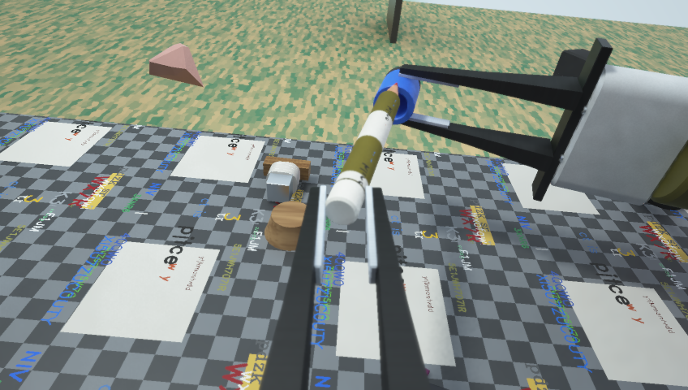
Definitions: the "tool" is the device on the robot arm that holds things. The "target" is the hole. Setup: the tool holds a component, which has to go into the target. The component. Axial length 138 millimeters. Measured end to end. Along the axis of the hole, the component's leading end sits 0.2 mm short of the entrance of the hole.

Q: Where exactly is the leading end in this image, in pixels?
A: [396, 83]

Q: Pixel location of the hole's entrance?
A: [393, 105]

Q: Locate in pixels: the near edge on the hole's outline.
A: [398, 93]

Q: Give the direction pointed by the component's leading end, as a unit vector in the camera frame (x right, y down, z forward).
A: [0.26, -0.57, 0.78]

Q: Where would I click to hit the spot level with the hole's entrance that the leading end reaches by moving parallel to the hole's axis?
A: [396, 83]

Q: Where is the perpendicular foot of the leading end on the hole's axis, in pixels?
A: [393, 106]

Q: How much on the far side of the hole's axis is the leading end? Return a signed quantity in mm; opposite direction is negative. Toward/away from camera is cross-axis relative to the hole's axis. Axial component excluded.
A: -15

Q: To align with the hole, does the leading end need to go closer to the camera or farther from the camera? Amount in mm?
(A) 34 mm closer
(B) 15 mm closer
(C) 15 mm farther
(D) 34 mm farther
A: C

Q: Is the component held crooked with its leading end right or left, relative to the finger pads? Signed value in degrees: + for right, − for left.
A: 14
